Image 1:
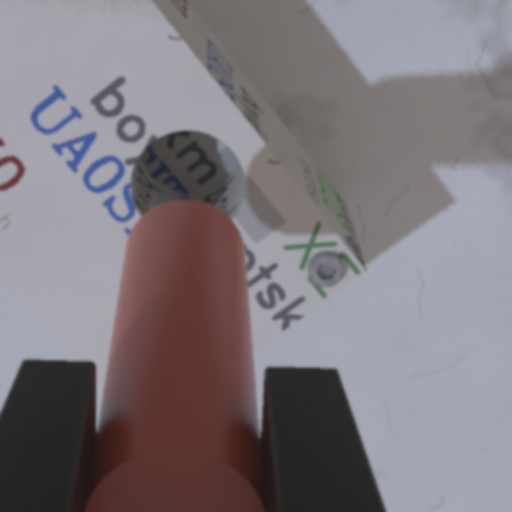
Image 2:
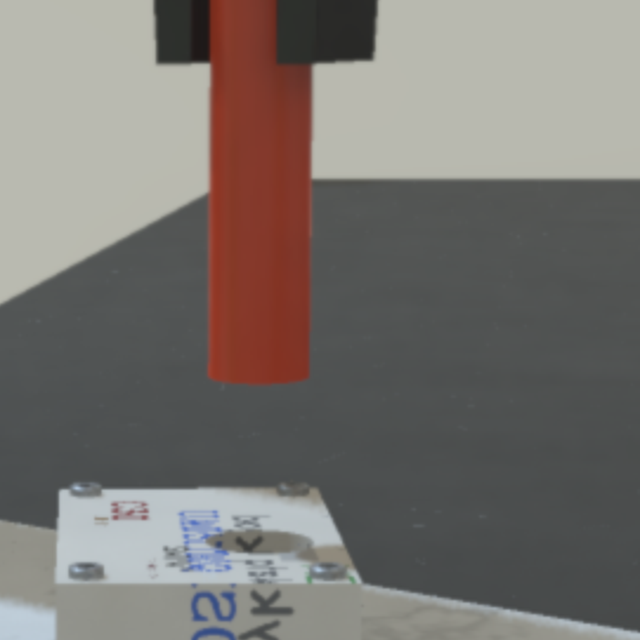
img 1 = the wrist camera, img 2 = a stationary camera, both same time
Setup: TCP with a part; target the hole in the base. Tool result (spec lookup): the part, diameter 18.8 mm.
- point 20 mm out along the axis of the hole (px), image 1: [186, 224]
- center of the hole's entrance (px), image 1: [187, 186]
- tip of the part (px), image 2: [258, 376]
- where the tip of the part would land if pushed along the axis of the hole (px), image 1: [187, 190]
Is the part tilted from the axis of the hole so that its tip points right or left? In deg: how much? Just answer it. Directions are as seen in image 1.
0 degrees
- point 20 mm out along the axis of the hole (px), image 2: [260, 439]
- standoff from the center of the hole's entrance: 32.2 mm
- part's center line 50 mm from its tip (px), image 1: [179, 409]
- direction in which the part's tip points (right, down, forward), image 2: [0.03, 0.98, 0.19]
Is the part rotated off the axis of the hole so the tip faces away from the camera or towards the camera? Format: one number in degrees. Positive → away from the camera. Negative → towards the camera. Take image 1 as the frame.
0
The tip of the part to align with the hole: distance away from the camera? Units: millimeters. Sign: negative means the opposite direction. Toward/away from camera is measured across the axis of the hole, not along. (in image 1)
-0.8
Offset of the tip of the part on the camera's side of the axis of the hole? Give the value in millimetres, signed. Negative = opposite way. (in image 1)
-0.8
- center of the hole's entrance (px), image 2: [259, 541]
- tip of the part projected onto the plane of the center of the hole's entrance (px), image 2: [257, 542]
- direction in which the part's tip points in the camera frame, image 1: [0.00, -0.40, 0.92]
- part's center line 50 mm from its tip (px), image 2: [260, 109]
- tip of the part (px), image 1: [185, 256]
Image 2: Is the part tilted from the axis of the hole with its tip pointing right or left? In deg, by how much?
0 degrees
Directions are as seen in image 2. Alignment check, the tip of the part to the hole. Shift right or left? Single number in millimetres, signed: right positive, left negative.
0.4
